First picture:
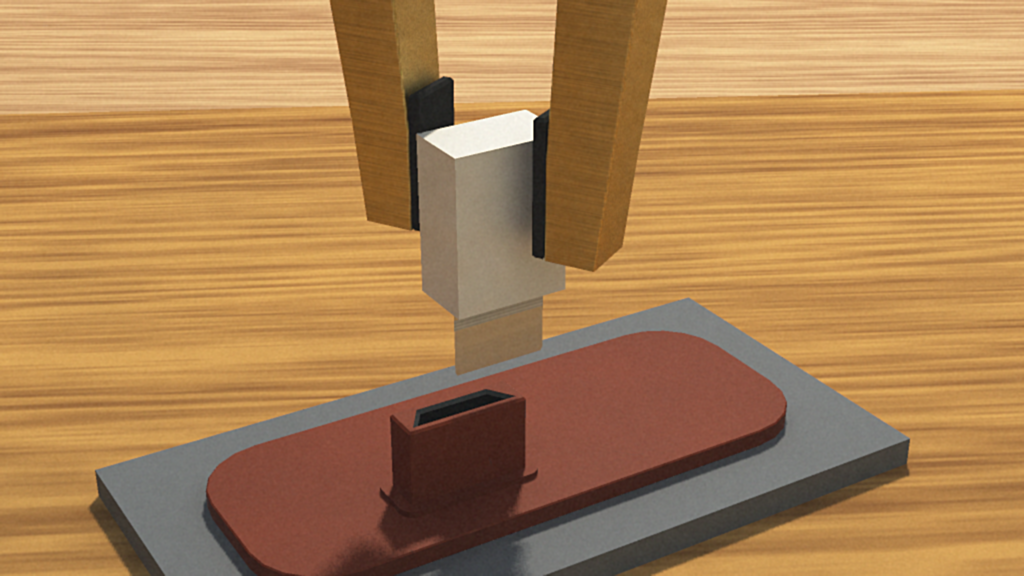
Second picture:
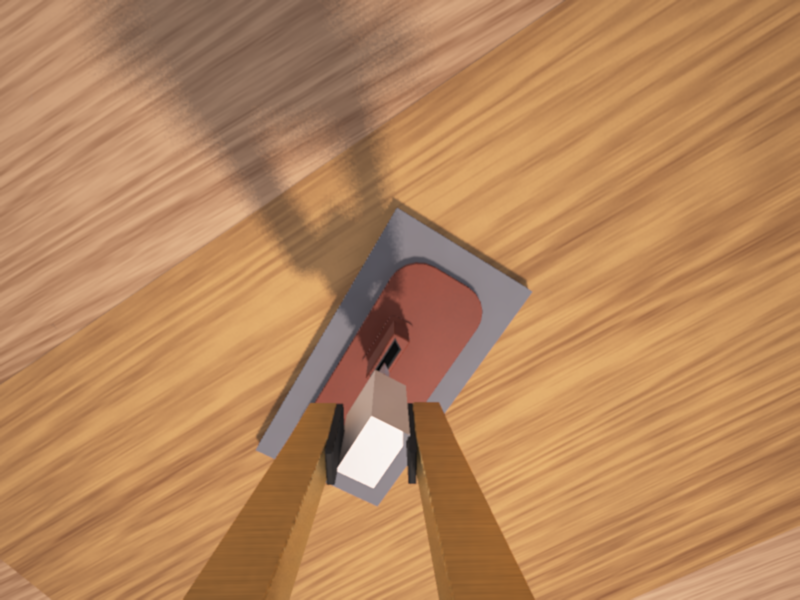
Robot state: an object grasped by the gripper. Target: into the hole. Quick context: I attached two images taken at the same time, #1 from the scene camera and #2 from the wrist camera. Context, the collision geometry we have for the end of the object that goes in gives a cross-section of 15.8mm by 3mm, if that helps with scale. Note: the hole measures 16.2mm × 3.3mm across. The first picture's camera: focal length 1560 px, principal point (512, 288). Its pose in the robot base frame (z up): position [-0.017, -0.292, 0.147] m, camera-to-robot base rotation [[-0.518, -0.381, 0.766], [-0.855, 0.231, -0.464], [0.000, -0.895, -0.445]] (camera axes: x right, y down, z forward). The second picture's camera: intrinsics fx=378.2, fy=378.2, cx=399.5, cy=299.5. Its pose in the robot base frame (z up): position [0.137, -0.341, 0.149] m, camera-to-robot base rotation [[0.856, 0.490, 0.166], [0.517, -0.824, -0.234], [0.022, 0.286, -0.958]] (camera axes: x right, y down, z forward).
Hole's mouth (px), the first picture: (458, 405)
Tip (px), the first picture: (494, 358)
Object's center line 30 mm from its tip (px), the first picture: (492, 180)
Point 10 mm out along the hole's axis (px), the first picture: (457, 349)
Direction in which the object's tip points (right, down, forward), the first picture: [0.01, 0.89, 0.45]
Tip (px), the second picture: (377, 382)
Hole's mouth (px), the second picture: (387, 360)
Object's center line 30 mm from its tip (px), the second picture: (373, 435)
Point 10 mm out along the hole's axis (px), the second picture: (387, 373)
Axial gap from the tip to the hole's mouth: 7 mm
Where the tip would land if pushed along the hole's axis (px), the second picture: (377, 373)
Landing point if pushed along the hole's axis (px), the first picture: (494, 395)
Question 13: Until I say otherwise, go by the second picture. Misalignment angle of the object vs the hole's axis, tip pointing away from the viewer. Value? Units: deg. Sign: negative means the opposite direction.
0.4
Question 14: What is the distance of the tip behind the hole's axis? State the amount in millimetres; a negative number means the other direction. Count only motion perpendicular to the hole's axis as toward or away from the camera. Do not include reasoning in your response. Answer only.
5
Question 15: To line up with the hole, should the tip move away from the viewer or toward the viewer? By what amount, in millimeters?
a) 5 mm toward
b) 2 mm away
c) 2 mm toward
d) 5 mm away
a
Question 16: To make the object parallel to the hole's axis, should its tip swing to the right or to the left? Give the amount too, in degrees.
Right, 0.2 degrees
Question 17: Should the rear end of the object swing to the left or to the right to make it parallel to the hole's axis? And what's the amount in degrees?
Left, 0.2 degrees
